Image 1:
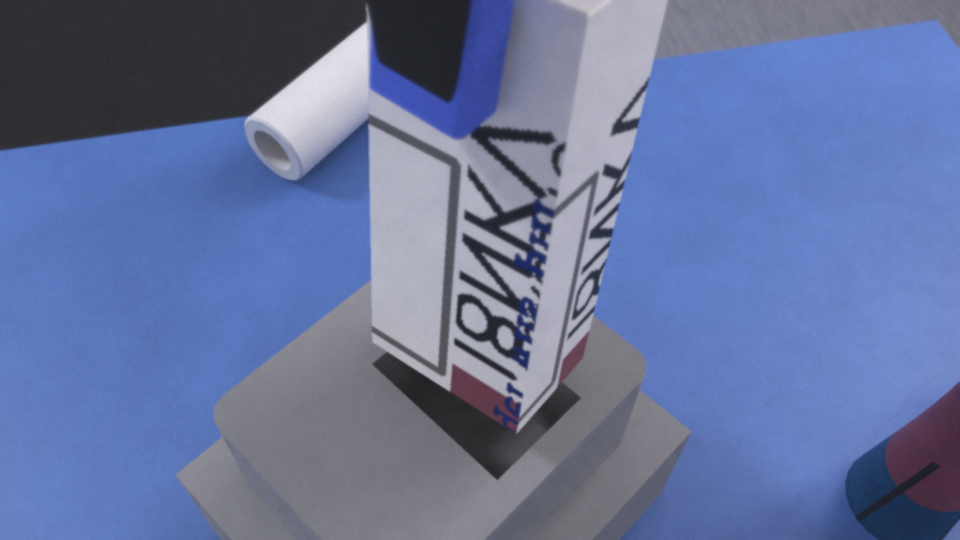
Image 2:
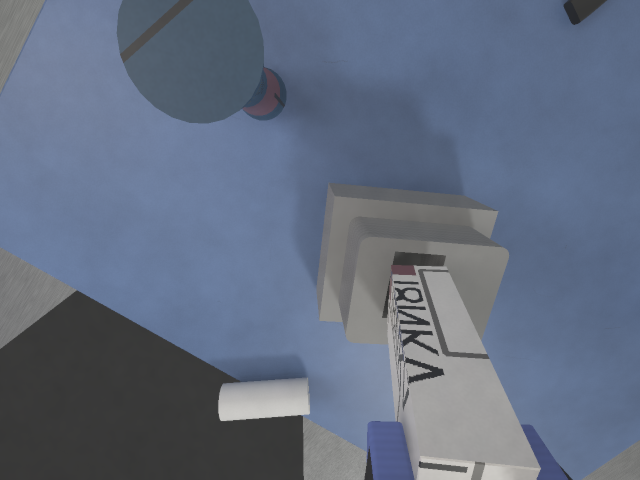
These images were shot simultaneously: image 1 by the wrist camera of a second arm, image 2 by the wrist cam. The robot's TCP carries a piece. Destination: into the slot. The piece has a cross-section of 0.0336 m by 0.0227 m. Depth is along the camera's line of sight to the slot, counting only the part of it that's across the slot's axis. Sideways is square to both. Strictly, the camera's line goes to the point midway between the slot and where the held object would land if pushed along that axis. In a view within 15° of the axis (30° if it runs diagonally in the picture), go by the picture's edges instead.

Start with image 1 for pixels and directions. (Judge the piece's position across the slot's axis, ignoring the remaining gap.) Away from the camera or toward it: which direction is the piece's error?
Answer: Away from the camera.
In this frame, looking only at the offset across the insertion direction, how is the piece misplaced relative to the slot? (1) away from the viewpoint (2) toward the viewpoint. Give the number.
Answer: 1
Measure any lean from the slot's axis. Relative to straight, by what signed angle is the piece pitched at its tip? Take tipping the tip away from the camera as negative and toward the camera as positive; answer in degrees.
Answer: +11°
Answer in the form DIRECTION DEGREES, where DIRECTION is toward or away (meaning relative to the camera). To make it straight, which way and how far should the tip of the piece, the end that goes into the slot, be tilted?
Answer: away 11
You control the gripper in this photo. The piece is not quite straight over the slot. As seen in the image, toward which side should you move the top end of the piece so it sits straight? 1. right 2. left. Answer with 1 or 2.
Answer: 2
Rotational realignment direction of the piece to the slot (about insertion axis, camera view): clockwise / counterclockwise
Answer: clockwise
